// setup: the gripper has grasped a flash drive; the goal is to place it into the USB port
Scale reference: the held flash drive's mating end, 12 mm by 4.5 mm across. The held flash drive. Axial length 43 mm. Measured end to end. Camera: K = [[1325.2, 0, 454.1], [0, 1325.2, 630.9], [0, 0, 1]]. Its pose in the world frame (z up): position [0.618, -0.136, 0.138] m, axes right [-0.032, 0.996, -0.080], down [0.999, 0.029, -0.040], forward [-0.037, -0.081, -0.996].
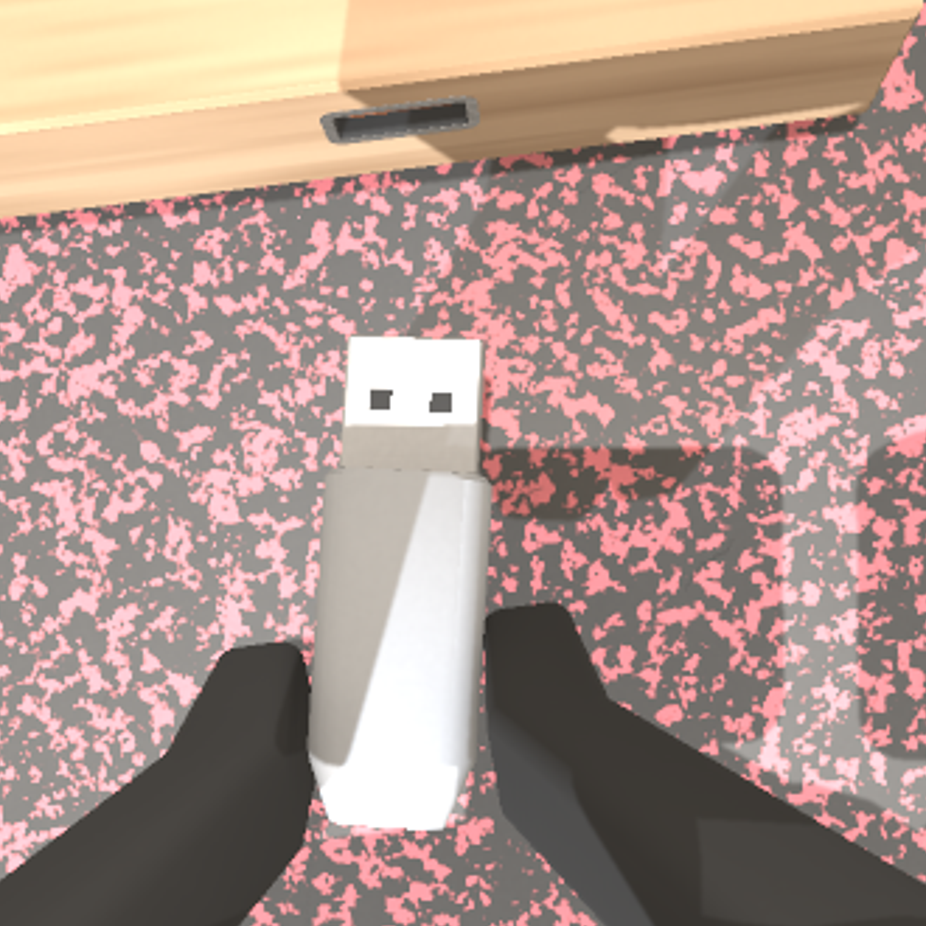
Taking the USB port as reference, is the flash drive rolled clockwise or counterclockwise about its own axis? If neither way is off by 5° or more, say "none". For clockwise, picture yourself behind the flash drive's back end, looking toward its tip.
none
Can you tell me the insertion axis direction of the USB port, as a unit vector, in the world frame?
[-0.99, -0.12, 0.00]
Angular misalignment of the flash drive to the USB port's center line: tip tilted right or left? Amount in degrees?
right, 9°
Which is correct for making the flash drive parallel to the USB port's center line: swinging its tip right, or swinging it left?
left
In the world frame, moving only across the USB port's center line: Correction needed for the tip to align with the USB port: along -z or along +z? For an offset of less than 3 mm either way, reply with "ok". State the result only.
-z
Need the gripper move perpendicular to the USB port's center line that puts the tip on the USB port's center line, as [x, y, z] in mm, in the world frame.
[0.0, 0.0, -3.7]
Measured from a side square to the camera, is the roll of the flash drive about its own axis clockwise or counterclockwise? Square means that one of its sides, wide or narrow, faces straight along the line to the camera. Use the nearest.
counterclockwise
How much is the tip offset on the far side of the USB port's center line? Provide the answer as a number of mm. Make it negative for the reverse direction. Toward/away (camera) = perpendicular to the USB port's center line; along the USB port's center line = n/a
-3.7
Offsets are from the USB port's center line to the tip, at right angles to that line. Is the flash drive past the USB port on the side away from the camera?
No
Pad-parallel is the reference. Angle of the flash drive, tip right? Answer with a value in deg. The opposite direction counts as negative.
12
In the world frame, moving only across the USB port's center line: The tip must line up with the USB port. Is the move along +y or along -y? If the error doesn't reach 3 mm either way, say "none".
none
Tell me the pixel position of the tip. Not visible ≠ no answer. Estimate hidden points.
[417, 342]
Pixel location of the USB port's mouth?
[401, 120]
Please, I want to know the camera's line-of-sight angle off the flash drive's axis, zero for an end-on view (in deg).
76°
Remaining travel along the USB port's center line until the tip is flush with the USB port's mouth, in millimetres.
21.8 mm
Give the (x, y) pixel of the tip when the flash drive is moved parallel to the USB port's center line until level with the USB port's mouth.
[395, 103]
